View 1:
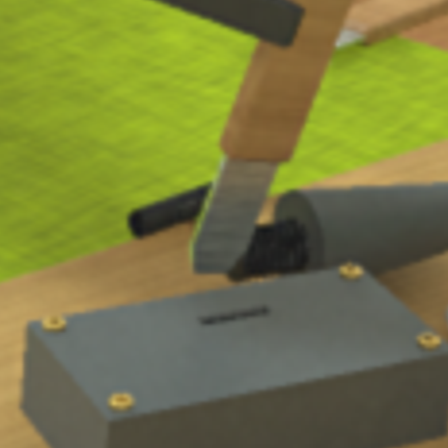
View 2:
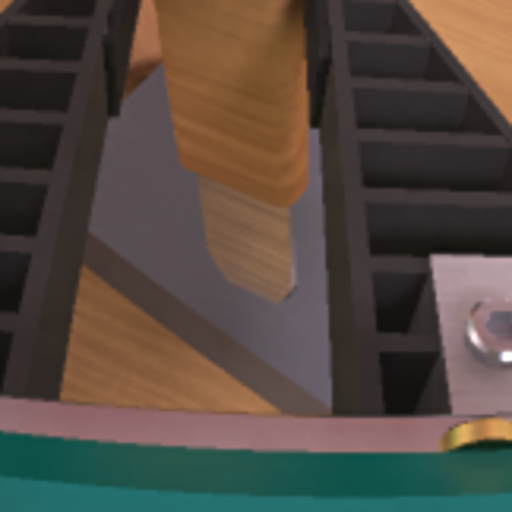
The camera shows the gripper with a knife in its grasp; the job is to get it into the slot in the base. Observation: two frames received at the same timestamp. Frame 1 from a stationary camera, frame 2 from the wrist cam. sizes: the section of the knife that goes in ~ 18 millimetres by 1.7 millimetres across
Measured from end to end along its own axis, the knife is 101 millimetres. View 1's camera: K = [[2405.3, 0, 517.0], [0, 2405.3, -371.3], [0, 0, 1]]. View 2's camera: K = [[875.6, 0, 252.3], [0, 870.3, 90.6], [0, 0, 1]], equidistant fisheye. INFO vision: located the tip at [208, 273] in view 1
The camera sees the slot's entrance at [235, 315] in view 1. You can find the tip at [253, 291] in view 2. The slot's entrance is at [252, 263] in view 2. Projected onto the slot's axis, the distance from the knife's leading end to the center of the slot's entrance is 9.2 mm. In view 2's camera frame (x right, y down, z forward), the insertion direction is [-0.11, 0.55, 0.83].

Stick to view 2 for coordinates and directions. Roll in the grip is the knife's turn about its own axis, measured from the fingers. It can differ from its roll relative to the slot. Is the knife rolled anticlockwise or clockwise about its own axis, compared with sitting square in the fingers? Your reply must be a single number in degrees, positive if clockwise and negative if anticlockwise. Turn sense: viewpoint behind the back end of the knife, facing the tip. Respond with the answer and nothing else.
30
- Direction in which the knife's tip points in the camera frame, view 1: [-0.36, 0.93, 0.10]
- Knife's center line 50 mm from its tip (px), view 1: [272, 105]
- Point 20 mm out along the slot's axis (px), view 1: [241, 245]
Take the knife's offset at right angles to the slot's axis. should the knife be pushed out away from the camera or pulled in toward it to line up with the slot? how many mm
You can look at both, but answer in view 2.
pushed out away from the camera, 10 mm
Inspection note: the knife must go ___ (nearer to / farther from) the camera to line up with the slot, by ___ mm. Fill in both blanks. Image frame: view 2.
Farther from, 10 mm
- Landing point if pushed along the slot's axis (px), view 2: [248, 306]
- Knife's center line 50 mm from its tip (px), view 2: [237, 109]
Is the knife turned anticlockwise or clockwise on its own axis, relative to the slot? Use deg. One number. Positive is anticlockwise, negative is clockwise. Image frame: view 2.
5
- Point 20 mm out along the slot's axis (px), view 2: [263, 223]
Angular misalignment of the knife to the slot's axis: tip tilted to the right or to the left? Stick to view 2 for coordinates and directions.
Right
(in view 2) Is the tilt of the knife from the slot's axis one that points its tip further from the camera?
No
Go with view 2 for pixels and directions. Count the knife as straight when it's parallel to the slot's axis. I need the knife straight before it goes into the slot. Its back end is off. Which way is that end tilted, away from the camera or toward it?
Away from the camera.
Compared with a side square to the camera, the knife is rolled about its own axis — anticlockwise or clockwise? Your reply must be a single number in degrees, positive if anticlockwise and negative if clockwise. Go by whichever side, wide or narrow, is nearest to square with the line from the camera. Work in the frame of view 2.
-35
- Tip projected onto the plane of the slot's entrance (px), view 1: [205, 304]
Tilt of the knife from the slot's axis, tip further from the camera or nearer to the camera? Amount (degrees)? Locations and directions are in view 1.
Nearer, 2 degrees
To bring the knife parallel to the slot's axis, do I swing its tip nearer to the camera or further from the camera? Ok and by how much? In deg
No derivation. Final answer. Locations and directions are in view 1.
Further, 2 degrees
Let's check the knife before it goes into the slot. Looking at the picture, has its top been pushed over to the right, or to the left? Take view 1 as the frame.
Right
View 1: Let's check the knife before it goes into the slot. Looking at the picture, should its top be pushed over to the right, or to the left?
Left
